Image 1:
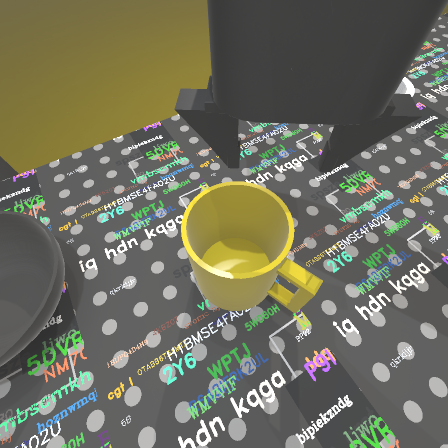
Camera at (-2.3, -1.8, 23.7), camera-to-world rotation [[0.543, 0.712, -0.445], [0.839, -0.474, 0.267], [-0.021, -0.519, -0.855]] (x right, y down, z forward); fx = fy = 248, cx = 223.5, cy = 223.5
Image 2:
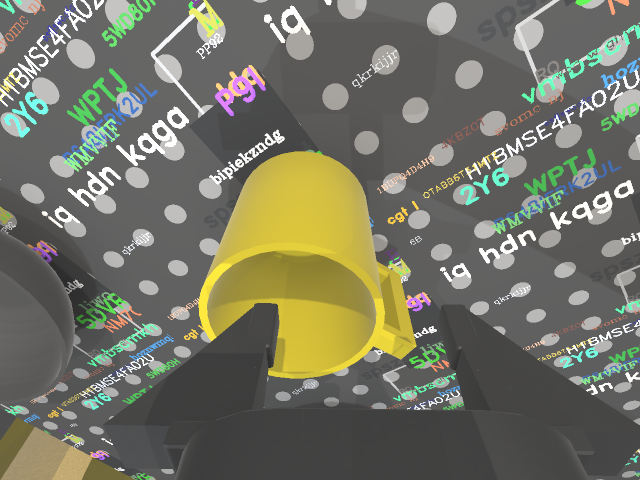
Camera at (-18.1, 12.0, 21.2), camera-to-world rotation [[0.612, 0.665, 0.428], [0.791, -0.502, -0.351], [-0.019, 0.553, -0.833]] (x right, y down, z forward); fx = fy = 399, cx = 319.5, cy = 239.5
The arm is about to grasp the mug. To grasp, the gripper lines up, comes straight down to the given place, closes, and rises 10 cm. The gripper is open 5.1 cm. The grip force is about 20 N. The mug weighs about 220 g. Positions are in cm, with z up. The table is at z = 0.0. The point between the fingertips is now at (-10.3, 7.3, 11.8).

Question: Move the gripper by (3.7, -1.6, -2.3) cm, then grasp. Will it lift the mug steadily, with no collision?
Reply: No.
